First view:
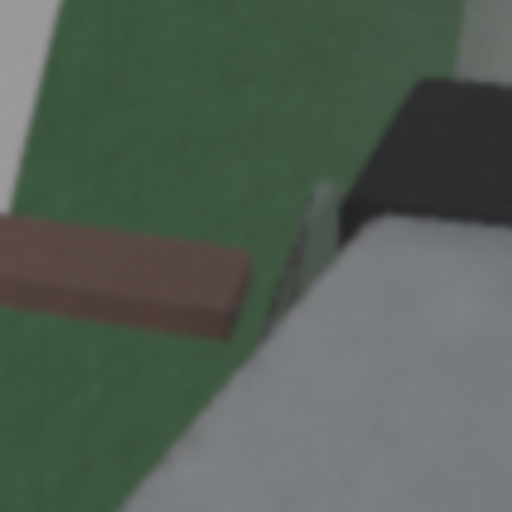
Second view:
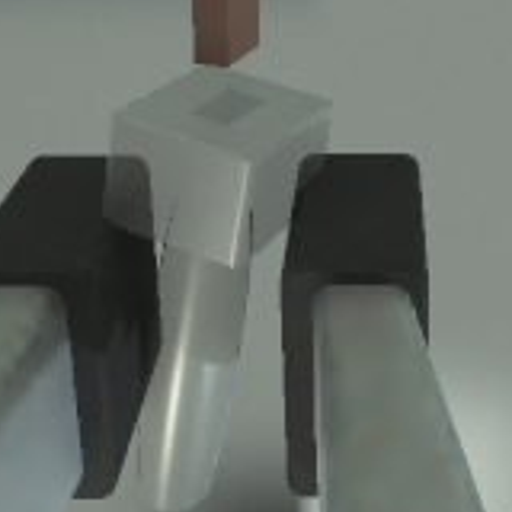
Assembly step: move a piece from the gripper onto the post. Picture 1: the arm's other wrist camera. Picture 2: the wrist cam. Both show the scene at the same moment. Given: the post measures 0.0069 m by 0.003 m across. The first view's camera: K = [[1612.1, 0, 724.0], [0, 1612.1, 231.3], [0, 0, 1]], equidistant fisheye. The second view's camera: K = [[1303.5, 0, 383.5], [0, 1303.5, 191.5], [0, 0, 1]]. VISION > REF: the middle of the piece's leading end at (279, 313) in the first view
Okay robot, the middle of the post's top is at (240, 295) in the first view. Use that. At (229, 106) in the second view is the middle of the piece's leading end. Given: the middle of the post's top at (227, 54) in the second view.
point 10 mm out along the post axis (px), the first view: (373, 315)

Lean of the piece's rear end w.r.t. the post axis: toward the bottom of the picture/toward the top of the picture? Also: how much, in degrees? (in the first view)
down, 7°

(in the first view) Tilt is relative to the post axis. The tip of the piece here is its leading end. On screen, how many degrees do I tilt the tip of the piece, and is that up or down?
7°, down
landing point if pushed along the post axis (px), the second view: (228, 63)

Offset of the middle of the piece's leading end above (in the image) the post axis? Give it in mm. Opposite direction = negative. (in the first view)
-0.8

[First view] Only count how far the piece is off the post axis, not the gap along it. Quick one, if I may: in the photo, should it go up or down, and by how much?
Up, 0.8 mm
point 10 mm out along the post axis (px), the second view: (228, 167)
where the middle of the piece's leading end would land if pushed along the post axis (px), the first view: (230, 306)
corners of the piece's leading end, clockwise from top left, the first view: (319, 174), (298, 294), (242, 456), (257, 336)
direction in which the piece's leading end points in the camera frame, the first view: [-0.95, -0.26, -0.15]

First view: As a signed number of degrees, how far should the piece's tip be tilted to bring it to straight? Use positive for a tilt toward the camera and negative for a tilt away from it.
-6°
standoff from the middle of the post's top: 3.6 mm

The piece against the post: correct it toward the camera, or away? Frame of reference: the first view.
away

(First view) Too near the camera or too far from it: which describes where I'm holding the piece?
Too near the camera.

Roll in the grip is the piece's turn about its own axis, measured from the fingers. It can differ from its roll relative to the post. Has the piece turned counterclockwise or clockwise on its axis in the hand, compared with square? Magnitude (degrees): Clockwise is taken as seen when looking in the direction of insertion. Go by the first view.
counterclockwise, 20°

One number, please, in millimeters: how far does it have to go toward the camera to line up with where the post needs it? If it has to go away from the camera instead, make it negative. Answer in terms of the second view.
-2.7 mm

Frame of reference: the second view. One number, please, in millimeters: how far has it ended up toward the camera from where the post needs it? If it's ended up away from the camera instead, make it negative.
+2.7 mm
